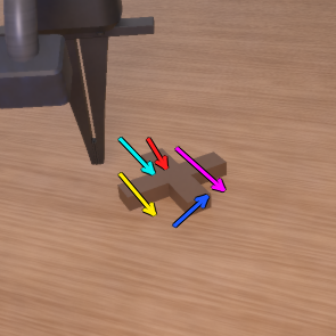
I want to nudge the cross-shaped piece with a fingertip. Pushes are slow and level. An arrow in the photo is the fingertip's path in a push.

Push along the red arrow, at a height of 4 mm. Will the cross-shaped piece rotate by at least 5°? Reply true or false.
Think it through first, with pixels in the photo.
The push goes from (148, 139) to (165, 167).
In the photo, it goes mostly down.
The center of mass is at (174, 179).
The push's line passes through the center of mass.
Pushing down, through the center of mass, slides it with almost no turn.
Answer: false
